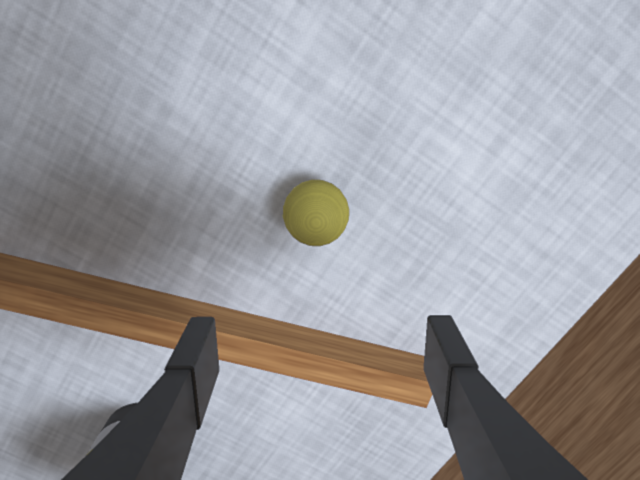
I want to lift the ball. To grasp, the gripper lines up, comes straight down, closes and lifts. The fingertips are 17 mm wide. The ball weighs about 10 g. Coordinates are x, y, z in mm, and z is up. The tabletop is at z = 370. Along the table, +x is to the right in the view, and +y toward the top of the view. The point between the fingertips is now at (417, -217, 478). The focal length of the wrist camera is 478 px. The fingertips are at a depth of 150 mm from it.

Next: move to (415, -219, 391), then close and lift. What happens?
It slips out of the fingers as they lift.
